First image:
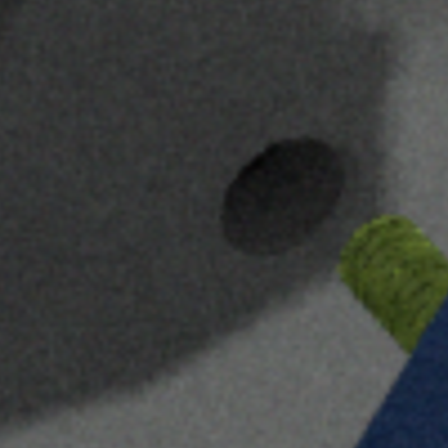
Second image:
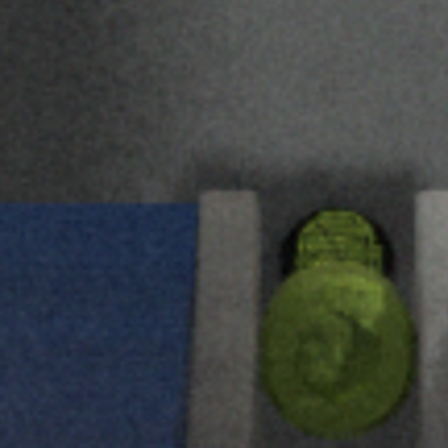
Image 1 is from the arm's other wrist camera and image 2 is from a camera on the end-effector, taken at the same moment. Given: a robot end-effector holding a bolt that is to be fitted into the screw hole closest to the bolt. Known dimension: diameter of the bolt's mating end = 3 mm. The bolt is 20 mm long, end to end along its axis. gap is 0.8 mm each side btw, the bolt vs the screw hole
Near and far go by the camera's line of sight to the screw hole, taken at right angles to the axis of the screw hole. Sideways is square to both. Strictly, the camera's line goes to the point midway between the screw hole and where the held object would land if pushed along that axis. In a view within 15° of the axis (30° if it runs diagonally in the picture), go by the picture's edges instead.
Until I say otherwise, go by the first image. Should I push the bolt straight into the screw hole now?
Not yet. Shift the bolt 1.0 mm left and 0.7 mm to the near side. Then slide it straight in.
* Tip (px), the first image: [377, 251]
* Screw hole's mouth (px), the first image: [288, 203]
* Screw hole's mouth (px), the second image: [336, 270]
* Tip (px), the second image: [337, 250]
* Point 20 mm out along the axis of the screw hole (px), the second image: [336, 375]
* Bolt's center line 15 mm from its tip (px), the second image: [337, 324]
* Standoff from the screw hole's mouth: 3.6 mm
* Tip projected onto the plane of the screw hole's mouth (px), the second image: [337, 236]
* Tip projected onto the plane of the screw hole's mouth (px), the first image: [322, 192]

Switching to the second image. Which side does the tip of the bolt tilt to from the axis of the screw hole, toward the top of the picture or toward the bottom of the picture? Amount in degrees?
0.0°
